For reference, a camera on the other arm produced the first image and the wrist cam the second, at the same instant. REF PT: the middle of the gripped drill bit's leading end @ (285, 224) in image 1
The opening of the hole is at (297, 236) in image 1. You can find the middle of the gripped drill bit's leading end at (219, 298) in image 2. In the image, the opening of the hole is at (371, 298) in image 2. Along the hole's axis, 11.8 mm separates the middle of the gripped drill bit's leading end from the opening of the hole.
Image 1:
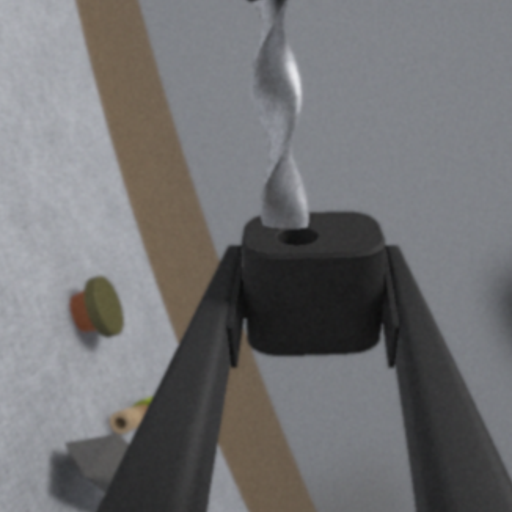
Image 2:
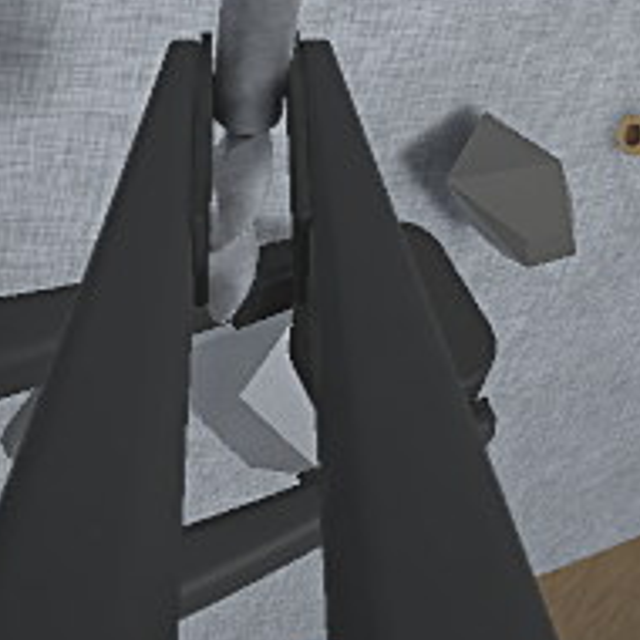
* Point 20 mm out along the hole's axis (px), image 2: (388, 225)
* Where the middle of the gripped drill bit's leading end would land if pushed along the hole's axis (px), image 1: (286, 289)
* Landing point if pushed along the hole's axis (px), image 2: (218, 337)
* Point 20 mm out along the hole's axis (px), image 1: (295, 138)
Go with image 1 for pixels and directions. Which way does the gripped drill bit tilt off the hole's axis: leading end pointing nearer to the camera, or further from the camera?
Nearer
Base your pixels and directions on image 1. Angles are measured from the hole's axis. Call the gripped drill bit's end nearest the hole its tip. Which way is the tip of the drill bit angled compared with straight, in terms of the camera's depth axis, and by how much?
Toward the camera, 5°
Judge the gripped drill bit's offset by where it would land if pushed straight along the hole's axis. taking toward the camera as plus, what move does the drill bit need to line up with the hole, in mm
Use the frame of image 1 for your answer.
-21.4 mm
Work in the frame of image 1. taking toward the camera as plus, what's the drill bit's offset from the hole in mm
+21.4 mm
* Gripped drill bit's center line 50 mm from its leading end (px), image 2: (256, 31)
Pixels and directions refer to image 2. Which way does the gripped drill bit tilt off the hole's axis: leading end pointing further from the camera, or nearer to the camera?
Nearer
